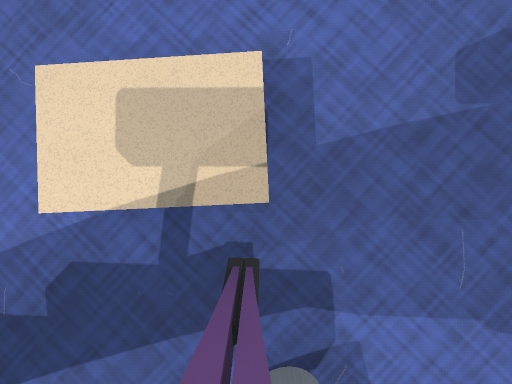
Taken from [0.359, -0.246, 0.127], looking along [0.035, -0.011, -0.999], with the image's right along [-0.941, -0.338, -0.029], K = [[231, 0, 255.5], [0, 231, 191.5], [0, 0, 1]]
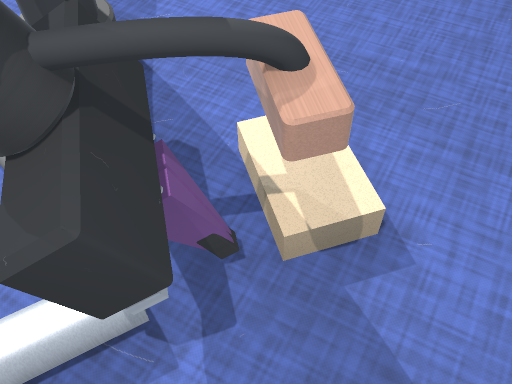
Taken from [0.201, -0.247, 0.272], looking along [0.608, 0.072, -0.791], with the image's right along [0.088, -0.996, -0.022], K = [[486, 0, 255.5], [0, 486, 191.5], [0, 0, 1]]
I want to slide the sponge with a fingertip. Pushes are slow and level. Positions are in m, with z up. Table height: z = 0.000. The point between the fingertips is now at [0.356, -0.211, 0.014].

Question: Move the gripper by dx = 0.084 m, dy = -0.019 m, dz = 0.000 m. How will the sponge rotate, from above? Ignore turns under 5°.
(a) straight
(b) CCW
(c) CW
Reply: c

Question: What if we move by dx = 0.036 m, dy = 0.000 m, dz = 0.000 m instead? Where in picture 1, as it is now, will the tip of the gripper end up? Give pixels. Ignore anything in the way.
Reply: [175, 242]

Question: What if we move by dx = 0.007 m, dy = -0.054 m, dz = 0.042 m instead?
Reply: [272, 136]
